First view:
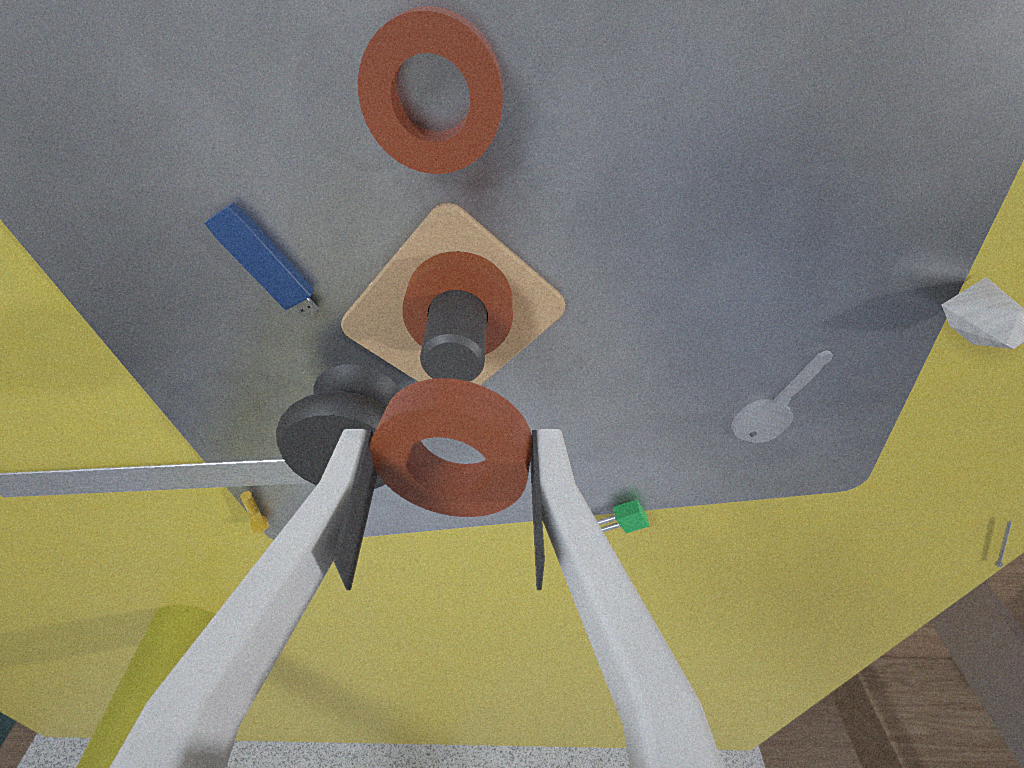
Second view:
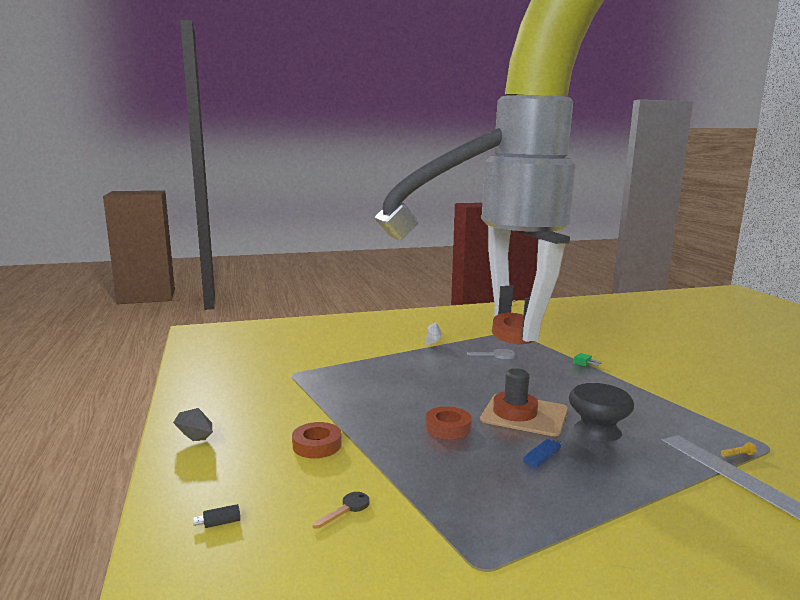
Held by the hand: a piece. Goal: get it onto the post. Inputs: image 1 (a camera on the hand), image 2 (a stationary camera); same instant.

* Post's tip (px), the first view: (452, 364)
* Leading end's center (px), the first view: (457, 436)
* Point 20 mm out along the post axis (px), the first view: (447, 403)
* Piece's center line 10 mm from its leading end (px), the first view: (449, 462)
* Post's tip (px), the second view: (517, 371)
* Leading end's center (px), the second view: (514, 333)
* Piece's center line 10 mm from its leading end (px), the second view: (515, 324)
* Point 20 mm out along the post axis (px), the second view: (519, 352)
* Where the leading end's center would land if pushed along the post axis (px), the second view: (511, 370)
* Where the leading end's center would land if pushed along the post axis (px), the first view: (465, 355)
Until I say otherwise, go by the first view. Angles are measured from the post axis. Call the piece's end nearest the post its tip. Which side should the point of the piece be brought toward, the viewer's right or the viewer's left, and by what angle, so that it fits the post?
The viewer's left, 9°
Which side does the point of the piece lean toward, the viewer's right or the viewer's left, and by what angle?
The viewer's right, 9°
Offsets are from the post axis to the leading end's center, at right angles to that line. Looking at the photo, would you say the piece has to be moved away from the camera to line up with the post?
Yes
